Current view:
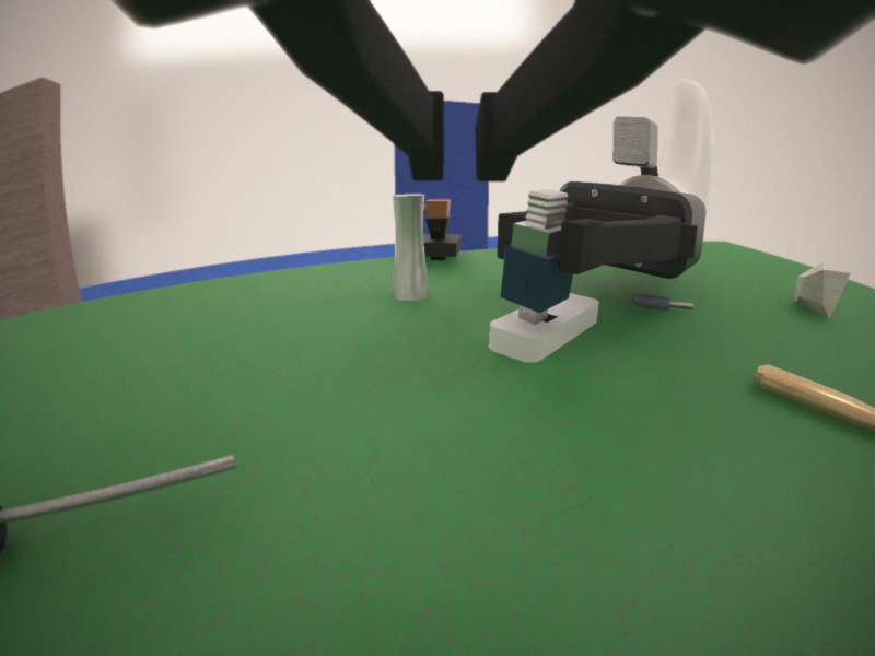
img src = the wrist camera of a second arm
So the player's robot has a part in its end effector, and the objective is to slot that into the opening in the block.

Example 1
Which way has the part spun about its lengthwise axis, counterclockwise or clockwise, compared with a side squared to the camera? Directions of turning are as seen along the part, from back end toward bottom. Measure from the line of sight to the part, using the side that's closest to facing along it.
clockwise
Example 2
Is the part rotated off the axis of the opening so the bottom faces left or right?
left
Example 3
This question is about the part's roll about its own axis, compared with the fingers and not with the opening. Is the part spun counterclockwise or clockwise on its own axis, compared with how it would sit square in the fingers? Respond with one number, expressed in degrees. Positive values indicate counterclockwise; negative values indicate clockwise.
0
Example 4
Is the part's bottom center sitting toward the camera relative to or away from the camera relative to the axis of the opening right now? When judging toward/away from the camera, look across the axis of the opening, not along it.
toward
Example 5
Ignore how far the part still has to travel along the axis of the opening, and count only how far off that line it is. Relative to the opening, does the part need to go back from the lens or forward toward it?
Back from the lens, 6.9 mm.
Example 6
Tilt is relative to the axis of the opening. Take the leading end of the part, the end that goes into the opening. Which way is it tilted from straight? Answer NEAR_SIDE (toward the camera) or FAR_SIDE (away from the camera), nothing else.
FAR_SIDE
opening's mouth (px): (542, 316)
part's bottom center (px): (532, 318)
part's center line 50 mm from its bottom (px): (546, 215)
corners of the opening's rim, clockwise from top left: (526, 316), (538, 311), (558, 316), (547, 322)
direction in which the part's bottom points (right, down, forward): [-0.04, 0.89, 0.46]
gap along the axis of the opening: 1.2 mm
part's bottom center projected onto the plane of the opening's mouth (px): (532, 320)
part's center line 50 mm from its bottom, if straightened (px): (538, 213)
